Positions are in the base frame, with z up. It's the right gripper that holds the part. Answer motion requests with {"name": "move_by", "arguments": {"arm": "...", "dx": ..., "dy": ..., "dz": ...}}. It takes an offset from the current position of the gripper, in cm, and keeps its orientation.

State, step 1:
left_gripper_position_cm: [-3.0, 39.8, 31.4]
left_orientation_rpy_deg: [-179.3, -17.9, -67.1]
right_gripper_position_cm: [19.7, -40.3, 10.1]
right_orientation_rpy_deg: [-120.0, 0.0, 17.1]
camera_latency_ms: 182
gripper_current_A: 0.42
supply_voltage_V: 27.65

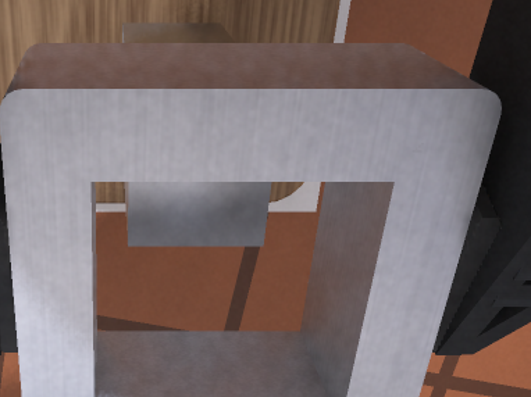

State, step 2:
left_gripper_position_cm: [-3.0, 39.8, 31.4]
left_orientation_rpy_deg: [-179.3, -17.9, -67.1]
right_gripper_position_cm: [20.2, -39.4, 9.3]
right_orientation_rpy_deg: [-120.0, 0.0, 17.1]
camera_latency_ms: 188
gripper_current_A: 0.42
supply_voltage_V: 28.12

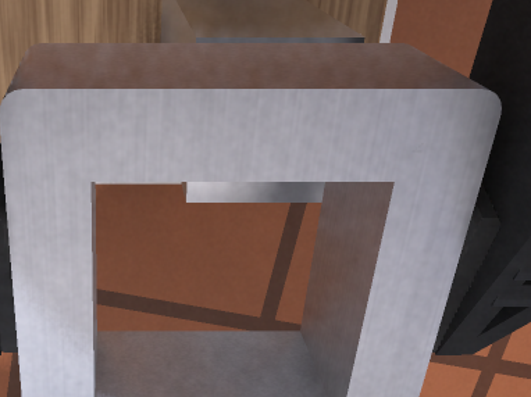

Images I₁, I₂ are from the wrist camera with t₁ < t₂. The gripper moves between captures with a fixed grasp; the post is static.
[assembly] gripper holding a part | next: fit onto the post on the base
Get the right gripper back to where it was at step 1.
{"name": "move_by", "arguments": {"arm": "right", "dx": -0.5, "dy": -0.9, "dz": 0.8}}

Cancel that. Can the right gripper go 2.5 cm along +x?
{"name": "move_by", "arguments": {"arm": "right", "dx": 2.5, "dy": 0.0, "dz": 0.0}}
